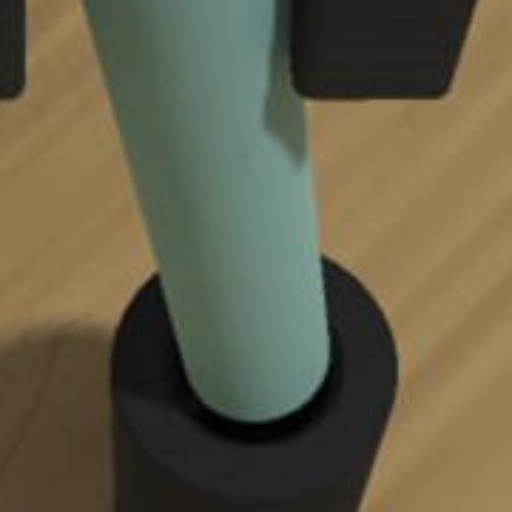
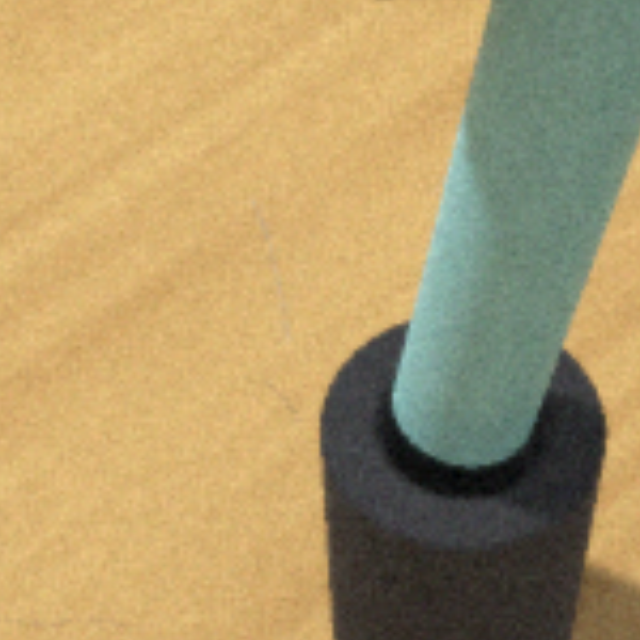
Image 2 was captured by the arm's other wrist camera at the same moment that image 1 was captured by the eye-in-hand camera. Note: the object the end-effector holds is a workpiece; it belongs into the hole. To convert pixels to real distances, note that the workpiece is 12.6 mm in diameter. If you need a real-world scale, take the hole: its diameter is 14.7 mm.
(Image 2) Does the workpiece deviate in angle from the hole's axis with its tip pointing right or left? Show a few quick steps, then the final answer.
Tip at (463, 405)
30 mm back along its center line: (534, 178)
If it were straight, that would be at (477, 174)
The difference has a component of 56.8 px right
At about 13.51 px/mm, that's 56.8 / 13.51 = 4.2 mm
Its top leans asin(4.2 / 30) = 8° that way, so its tip points left
Answer: Left
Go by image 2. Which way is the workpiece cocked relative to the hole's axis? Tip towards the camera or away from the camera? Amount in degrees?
0°
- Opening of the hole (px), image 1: (253, 364)
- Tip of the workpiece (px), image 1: (256, 354)
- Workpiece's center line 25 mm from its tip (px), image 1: (230, 217)
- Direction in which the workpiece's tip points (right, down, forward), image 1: [0.20, 0.29, 0.94]
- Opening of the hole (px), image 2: (464, 424)
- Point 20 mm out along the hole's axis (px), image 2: (472, 283)
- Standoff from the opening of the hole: 2.6 mm
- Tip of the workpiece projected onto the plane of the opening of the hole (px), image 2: (462, 422)
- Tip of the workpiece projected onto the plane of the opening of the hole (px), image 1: (254, 366)
